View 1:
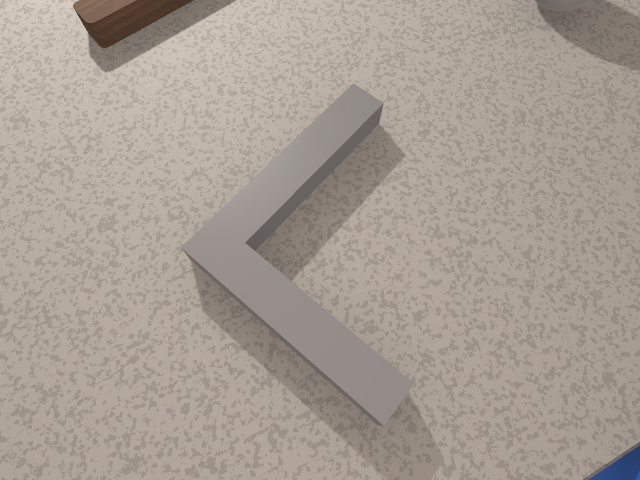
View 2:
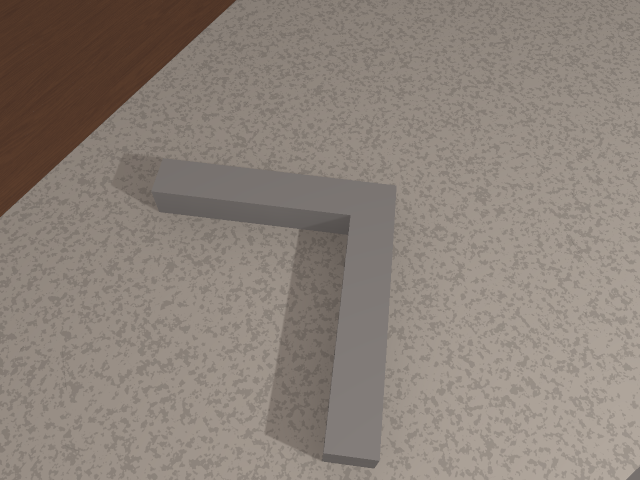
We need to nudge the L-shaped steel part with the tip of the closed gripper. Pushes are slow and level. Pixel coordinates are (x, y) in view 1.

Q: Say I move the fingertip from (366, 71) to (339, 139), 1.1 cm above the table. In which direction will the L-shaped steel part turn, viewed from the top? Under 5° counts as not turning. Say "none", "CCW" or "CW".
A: none
